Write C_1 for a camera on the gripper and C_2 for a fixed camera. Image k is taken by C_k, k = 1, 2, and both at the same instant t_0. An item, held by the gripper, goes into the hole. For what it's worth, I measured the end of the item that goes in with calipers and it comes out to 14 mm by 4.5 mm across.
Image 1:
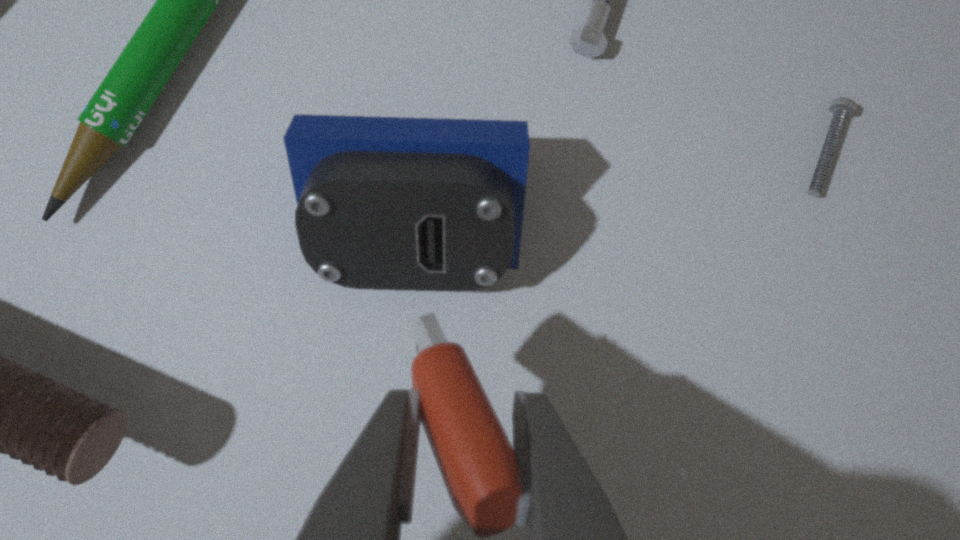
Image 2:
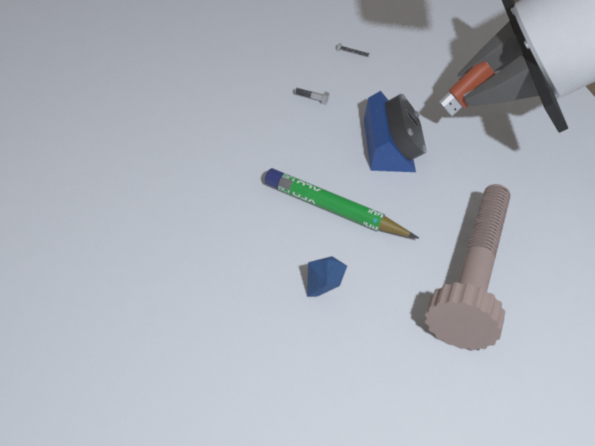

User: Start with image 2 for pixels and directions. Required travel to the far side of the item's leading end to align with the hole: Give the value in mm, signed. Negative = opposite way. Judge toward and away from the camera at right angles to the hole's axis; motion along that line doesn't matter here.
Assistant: -4
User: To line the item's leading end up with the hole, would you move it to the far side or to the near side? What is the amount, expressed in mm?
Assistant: Near side, 4 mm
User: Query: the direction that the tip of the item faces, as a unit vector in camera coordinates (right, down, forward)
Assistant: [-0.71, 0.68, 0.19]
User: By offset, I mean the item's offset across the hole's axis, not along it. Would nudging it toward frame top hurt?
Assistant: No
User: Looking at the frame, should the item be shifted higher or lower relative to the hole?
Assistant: Higher
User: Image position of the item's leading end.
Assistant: x=446, y=109
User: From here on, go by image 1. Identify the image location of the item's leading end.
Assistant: x=423, y=341
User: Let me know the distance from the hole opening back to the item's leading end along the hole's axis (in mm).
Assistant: 21 mm
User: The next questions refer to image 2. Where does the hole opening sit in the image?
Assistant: x=412, y=118
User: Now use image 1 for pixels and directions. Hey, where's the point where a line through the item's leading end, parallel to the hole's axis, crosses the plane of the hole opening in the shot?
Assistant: x=430, y=267
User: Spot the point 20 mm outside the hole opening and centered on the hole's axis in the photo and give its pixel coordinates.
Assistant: x=423, y=313
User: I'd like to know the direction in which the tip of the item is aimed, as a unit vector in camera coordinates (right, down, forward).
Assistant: [-0.36, -0.60, 0.72]
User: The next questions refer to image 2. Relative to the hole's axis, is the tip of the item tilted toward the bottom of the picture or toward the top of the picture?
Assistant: Down
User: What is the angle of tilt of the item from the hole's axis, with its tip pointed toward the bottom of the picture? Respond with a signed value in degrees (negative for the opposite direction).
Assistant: 16
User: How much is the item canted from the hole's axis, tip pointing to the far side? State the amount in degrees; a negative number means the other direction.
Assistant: -15
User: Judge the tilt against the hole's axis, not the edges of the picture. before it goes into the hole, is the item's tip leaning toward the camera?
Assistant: yes
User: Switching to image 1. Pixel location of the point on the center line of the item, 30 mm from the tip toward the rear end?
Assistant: x=480, y=472
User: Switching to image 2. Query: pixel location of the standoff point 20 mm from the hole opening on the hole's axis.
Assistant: x=439, y=104
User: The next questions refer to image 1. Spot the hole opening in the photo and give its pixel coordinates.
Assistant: x=430, y=244
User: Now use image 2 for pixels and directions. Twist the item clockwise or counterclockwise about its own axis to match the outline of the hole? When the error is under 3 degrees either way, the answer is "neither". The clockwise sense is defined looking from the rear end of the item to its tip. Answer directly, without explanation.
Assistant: neither
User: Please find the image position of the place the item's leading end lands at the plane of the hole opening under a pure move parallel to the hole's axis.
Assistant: x=417, y=125
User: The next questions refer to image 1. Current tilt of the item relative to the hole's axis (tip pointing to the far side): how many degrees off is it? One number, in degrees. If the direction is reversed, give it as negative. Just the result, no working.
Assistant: 5
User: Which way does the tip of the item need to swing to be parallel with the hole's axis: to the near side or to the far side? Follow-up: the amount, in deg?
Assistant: Near side, 5 degrees
